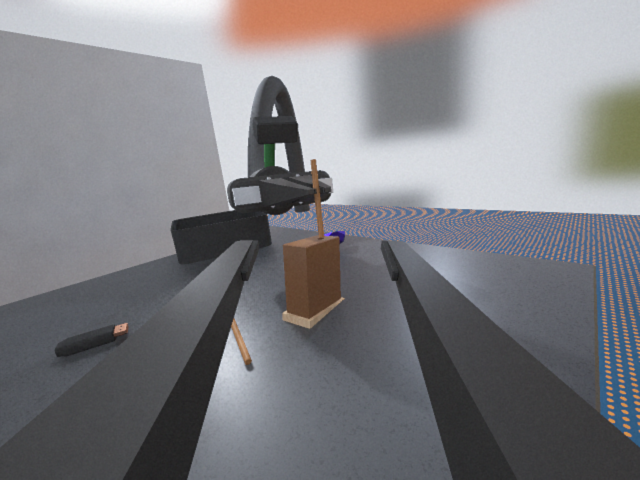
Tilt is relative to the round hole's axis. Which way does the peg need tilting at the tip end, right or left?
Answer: Left
